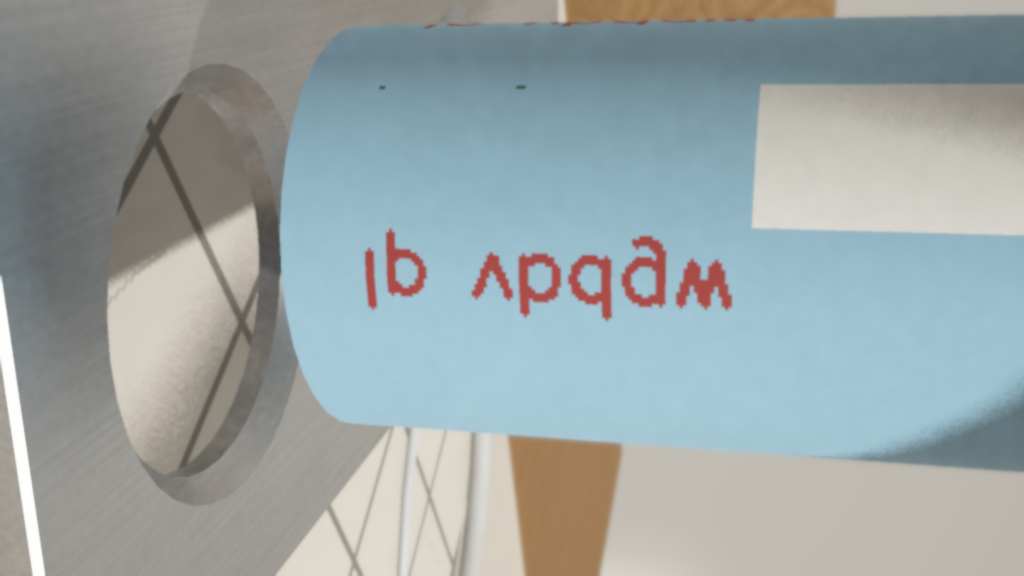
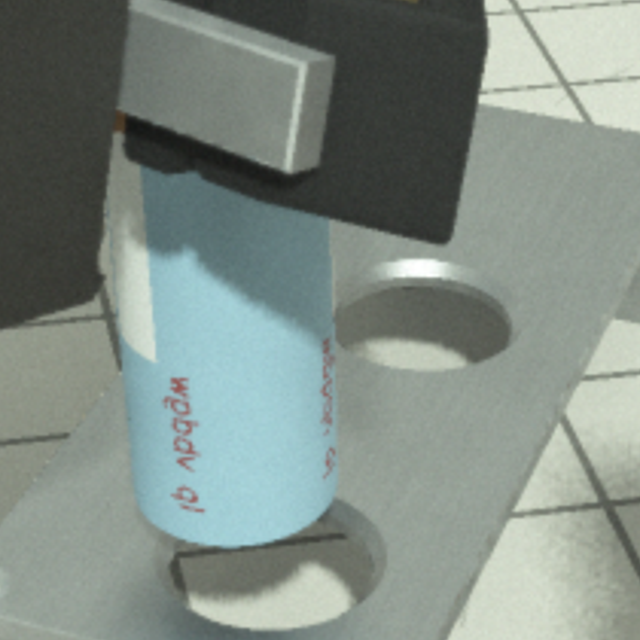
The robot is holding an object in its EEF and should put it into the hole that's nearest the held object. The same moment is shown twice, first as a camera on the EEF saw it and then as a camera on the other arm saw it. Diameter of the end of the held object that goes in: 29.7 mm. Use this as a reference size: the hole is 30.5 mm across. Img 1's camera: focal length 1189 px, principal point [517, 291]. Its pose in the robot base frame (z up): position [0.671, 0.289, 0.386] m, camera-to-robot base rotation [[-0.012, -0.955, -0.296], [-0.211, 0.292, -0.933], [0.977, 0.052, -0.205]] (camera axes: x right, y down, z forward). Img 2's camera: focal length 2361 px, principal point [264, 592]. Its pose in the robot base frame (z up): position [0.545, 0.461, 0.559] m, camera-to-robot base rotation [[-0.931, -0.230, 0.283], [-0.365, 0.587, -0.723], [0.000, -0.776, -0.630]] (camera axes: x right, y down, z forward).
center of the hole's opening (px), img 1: [226, 285]
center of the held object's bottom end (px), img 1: [367, 226]
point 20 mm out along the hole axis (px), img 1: [471, 298]
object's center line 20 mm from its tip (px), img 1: [629, 234]
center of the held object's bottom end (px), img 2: [235, 481]
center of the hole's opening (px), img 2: [270, 554]
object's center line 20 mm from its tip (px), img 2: [229, 368]
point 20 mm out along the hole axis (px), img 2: [270, 443]
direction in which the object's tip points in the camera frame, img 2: [0.04, 0.76, 0.65]
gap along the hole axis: 12 mm
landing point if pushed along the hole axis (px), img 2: [236, 547]
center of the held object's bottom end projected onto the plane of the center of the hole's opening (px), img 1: [219, 220]
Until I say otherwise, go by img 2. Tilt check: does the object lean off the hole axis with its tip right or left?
right
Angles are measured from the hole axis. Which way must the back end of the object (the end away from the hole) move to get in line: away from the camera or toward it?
Away from the camera
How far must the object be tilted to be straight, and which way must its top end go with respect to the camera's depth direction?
2 degrees, top end away from the camera
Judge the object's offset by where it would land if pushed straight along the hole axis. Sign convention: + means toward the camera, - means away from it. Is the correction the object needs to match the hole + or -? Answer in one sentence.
The correction is +.
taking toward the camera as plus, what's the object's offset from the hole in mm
-2 mm
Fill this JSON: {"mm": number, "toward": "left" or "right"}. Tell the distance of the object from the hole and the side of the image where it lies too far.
{"mm": 5, "toward": "left"}
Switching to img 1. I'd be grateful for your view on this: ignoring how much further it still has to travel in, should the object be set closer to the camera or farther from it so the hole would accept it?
farther
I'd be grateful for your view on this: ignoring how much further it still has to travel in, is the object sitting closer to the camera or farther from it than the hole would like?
closer
